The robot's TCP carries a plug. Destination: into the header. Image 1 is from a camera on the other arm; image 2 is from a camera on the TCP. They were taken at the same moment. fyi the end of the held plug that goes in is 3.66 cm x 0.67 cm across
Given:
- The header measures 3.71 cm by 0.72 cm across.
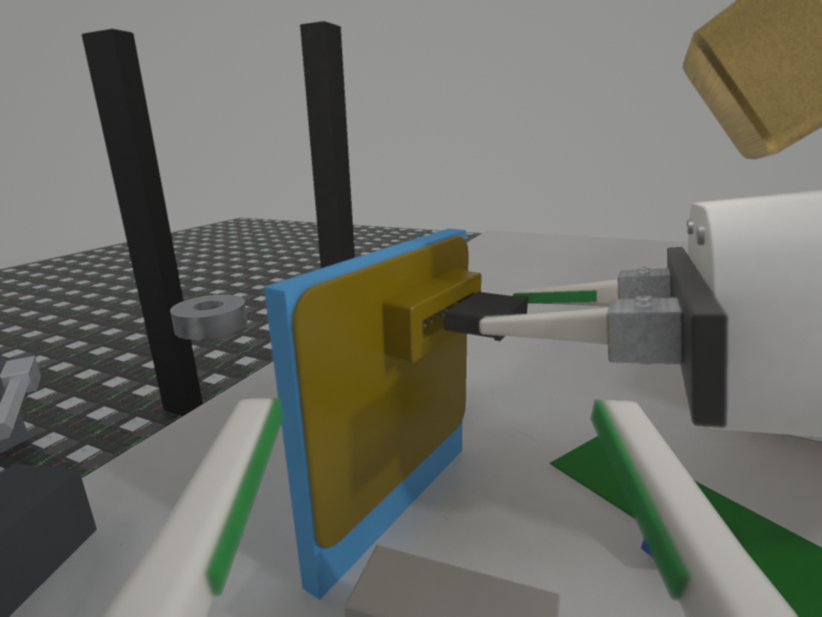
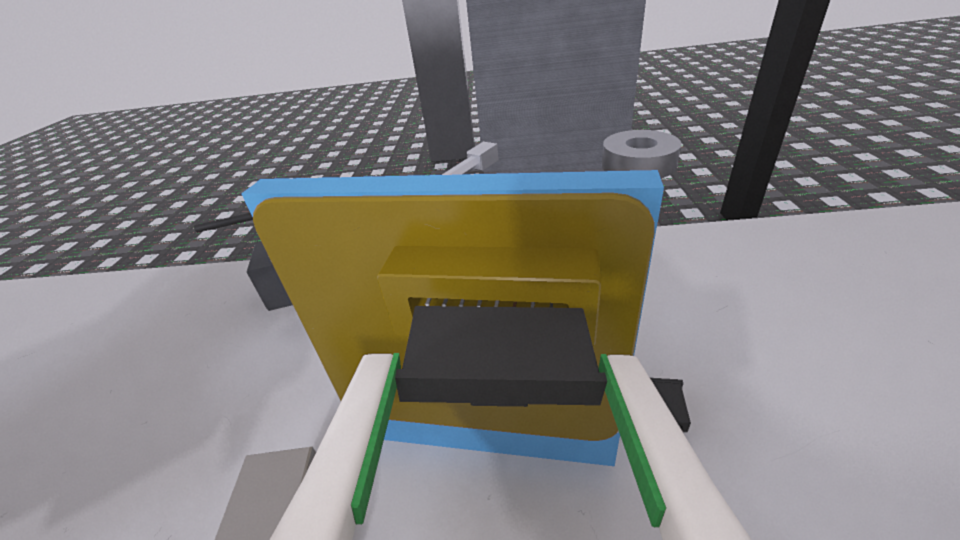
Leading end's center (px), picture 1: (462, 309)
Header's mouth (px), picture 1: (450, 314)
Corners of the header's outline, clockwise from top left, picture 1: (422, 320), (474, 291), (473, 308), (422, 340)
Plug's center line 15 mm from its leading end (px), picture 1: (502, 314)
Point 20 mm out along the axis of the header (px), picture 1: (500, 324)
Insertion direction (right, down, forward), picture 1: [-0.82, -0.17, 0.54]
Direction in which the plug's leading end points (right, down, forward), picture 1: [-0.90, -0.14, 0.41]
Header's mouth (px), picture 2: (486, 311)
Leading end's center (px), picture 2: (498, 317)
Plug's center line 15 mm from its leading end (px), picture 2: (499, 371)
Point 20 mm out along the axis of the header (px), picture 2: (469, 381)
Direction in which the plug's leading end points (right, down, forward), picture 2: [0.02, -0.62, 0.79]
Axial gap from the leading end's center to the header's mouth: 3.1 mm
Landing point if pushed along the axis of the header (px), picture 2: (500, 307)
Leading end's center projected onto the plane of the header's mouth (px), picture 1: (455, 307)

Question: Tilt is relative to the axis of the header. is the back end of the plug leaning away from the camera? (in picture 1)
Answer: yes

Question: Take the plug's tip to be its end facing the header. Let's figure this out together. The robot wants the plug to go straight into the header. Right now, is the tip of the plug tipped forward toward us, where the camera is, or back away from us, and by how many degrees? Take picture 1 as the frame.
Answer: Forward toward us, 8 degrees.

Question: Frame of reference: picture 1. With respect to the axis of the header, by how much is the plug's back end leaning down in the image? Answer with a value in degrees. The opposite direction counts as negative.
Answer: -3

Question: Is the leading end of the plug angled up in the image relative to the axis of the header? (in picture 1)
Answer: No

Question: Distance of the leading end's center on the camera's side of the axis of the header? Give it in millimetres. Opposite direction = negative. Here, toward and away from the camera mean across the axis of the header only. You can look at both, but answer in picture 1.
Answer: -2.6

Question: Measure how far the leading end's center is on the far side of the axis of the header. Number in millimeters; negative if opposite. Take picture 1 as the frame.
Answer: 2.6

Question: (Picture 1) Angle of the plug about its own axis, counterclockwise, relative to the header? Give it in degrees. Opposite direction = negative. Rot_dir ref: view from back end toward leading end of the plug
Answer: -6

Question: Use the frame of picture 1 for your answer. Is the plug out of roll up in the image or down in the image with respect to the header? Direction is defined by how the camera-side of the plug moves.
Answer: Up
